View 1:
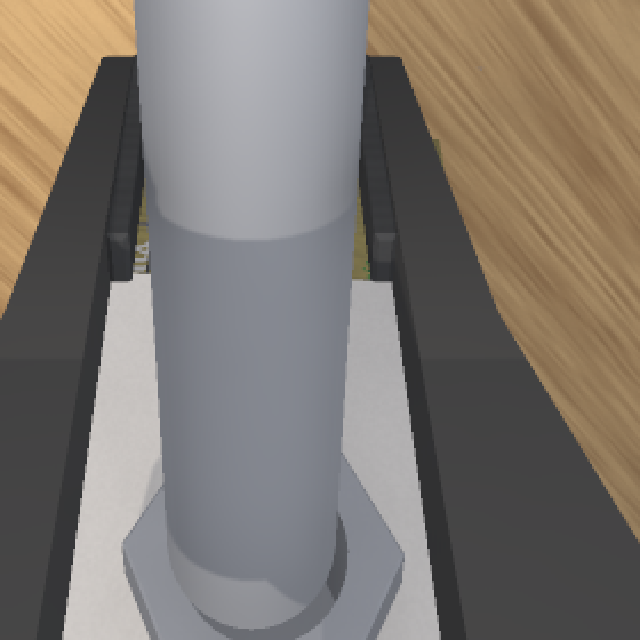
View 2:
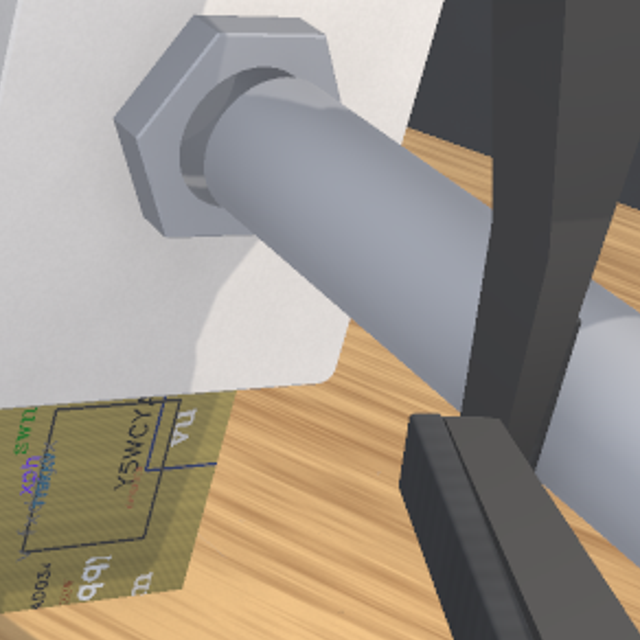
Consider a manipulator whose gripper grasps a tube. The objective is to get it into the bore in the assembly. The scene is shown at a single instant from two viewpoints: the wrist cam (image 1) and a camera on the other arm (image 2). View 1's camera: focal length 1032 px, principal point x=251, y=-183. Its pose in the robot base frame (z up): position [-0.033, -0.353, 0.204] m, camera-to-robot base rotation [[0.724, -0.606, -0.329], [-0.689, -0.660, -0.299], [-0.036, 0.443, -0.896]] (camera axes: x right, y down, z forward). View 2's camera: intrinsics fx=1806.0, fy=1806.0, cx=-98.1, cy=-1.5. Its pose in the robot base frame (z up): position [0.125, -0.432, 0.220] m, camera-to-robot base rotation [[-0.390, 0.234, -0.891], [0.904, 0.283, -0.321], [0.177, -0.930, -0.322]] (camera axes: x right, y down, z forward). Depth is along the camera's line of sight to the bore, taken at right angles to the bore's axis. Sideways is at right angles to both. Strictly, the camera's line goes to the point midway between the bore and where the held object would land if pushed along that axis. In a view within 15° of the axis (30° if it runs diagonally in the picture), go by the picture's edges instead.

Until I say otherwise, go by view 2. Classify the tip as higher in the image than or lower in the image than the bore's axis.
higher
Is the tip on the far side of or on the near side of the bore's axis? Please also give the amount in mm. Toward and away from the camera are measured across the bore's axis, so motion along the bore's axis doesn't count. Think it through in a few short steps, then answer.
View 2: tip at x=270, y=147, bore at x=246, y=138
View 1: tip at x=251, y=532, bore at x=262, y=547
Let g be the gap along the axis, d the offset away from view 2's camera, and s the offset downward in view 2
s ≈ -1.1 mm
In view 2 it looks 3.6 mm out along the axis: 0.68 g + 0.73 d = 3.6
In view 1 it looks -1.6 mm across the axis (right is positive): -0.85 d + 0.53 s = -1.6
Solving: g = 4.0 mm, d = 1.2 mm
Final answer: 1.2 mm to the far side
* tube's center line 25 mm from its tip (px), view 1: x=251, y=420
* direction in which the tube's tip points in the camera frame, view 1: [0.00, 0.90, 0.44]
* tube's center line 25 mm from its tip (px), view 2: x=367, y=222
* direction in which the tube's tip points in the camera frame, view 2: [-0.39, -0.37, 0.85]
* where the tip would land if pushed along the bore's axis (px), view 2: x=255, y=136
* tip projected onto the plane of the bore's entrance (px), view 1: x=251, y=549
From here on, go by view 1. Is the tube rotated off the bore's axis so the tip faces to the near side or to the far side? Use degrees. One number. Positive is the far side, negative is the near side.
0
